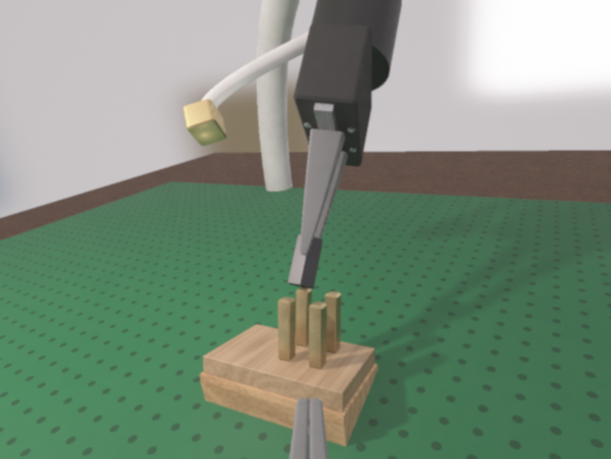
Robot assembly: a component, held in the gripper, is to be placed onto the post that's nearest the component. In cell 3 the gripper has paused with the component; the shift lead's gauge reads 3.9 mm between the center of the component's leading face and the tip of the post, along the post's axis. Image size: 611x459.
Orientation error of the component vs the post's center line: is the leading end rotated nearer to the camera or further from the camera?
Nearer
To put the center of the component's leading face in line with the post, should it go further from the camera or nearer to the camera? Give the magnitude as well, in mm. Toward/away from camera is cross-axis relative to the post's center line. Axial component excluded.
Can't tell exactly from this view: somewhere between 5.0 mm further and 17.0 mm further. I'd look again from closer, or from another side.
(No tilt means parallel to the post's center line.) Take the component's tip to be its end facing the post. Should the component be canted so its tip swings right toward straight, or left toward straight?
Right
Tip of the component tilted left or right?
Left
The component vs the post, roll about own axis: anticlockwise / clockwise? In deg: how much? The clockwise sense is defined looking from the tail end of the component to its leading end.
Anticlockwise, 21°
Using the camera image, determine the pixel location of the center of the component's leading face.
(300, 286)
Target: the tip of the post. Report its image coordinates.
(304, 288)
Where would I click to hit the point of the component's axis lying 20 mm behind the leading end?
(306, 260)
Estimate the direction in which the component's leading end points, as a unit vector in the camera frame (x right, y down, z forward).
[-0.20, 0.96, -0.21]
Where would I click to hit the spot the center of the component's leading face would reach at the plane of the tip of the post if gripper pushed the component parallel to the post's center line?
(300, 291)
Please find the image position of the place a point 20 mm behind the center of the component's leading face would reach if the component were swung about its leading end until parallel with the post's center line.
(300, 259)
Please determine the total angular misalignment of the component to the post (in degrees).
23°
